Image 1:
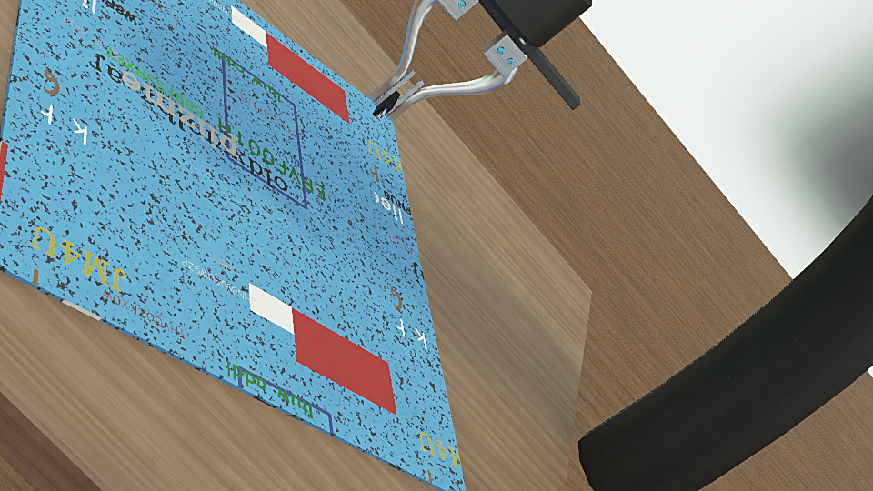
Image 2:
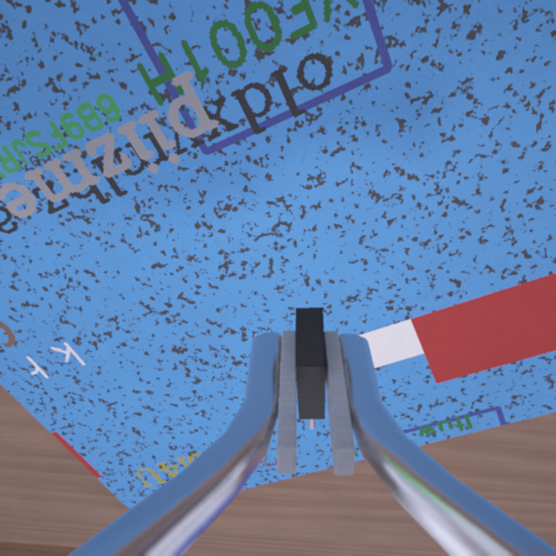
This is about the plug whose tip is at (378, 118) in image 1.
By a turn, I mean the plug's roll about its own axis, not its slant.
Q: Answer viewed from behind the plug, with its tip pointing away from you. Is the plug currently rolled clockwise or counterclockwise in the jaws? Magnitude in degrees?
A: 0°

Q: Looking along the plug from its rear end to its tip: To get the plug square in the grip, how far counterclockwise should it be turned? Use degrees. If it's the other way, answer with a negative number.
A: 0
